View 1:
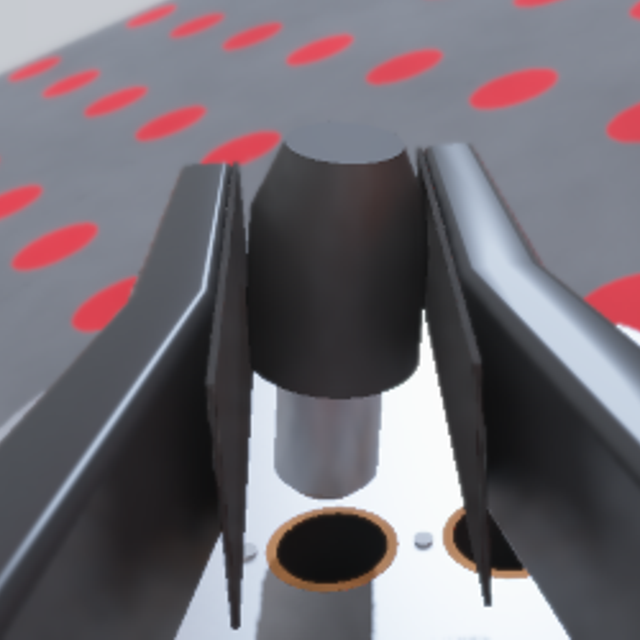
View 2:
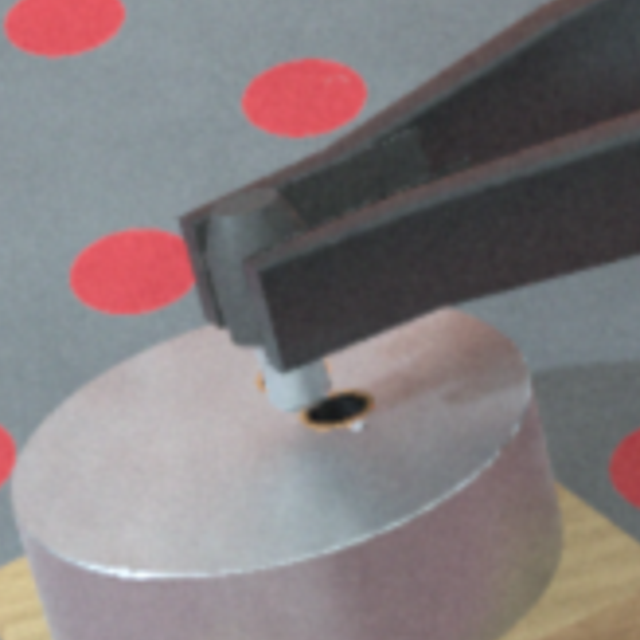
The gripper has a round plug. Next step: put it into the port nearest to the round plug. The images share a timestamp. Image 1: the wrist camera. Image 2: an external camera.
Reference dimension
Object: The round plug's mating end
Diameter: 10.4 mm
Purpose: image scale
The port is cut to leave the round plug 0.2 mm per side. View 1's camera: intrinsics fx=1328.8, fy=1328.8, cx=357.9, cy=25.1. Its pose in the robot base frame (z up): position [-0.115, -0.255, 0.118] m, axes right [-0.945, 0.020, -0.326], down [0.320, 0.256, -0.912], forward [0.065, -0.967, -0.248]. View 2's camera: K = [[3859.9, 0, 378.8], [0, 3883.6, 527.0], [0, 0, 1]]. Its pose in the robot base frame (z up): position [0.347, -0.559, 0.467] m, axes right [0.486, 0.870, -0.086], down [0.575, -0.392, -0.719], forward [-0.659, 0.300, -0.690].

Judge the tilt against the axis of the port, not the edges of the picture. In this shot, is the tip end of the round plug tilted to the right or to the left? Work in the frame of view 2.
It's tilted to the right.

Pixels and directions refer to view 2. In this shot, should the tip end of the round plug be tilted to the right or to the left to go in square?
It should be tilted to the left.

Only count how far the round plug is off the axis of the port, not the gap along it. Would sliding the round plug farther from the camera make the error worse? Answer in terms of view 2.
No

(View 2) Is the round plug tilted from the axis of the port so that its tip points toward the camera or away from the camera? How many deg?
Toward, 7 degrees

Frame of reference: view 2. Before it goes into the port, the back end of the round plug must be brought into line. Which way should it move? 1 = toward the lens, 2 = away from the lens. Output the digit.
1
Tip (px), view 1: [325, 478]
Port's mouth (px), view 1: [332, 547]
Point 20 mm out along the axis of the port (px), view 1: [317, 360]
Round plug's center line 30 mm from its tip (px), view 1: [341, 198]
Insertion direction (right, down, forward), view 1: [0.06, 0.96, 0.26]
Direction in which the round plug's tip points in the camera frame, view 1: [-0.06, 0.96, 0.26]
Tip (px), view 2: [303, 402]
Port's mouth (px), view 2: [337, 409]
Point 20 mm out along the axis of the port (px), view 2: [310, 303]
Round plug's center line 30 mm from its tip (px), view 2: [254, 234]
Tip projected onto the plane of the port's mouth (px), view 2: [309, 423]
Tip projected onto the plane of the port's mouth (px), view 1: [327, 512]

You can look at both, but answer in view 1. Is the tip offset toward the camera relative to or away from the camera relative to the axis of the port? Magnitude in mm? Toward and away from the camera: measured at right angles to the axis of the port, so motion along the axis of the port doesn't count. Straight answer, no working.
Away, 5.5 mm

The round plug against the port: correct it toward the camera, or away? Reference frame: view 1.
toward the camera
